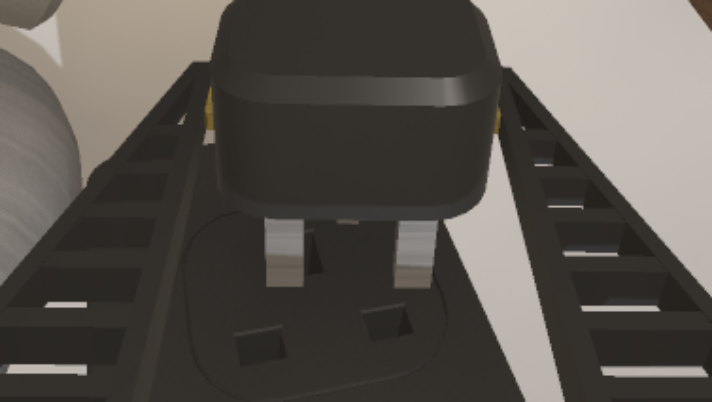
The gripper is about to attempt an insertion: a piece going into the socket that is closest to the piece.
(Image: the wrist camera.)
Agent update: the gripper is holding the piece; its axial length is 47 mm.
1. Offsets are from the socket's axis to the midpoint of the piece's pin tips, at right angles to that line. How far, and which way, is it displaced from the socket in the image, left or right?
5.2 mm right

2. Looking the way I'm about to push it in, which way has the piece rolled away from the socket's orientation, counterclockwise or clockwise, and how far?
Clockwise, 15°.

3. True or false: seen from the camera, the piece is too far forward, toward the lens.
False

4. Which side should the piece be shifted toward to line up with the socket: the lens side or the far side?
the lens side

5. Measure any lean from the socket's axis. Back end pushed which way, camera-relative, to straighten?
Toward the camera.

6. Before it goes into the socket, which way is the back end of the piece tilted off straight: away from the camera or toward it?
The back end is tilted 4° away from the camera.

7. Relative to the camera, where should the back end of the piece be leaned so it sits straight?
Toward the camera

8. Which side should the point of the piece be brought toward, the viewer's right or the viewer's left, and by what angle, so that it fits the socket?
The viewer's left, 4°

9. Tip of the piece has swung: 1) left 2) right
2
